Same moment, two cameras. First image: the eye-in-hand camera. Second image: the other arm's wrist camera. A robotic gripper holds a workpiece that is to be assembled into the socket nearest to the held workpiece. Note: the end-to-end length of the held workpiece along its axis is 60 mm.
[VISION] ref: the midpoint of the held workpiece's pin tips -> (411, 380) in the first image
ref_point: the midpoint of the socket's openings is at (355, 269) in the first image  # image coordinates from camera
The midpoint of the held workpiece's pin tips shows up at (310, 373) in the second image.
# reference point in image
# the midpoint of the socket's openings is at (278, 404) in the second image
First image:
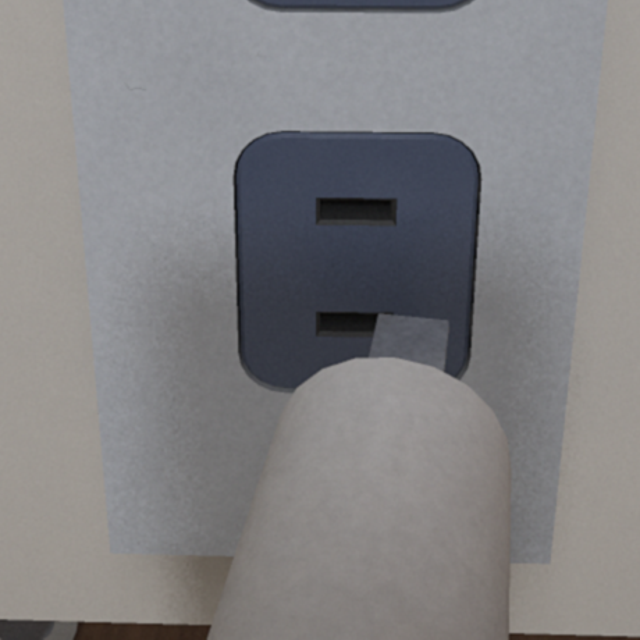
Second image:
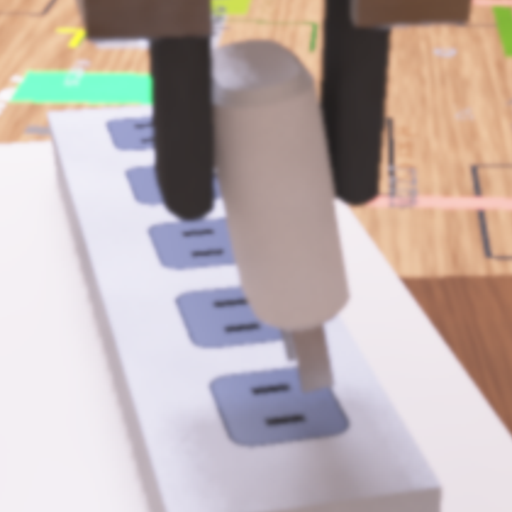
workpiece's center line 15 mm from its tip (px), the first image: (393, 492)
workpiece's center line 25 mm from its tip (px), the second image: (287, 254)
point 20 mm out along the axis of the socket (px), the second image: (275, 311)
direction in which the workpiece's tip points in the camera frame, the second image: [0.11, 0.80, 0.60]
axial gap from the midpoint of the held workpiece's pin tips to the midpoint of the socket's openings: 9.5 mm
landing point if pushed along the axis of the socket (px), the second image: (311, 416)
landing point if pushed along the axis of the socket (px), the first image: (405, 324)
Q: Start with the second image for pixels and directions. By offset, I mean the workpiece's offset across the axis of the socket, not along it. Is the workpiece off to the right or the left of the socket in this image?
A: The right
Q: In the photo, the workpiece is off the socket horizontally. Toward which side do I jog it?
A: The left side
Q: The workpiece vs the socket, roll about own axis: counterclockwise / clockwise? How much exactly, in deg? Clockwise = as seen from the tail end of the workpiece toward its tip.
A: 0°
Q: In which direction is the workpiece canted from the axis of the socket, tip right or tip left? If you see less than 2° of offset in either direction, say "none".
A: right
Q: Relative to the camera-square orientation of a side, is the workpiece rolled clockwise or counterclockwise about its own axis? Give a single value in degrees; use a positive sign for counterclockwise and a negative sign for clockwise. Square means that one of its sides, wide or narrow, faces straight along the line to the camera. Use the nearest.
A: 9
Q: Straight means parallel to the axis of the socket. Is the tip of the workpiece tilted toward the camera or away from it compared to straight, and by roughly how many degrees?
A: Away from the camera, 2°
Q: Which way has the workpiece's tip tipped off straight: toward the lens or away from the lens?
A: Away from the lens, by 2°.
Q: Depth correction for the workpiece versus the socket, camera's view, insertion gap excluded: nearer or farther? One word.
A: farther
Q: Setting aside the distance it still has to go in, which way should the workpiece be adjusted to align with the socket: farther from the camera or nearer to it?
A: Farther
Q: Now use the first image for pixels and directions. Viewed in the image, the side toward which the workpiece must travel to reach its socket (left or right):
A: Left
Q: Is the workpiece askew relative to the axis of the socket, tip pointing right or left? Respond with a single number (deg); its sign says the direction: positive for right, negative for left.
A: 9
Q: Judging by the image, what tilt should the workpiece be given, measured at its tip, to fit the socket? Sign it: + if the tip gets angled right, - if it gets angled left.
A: -9°
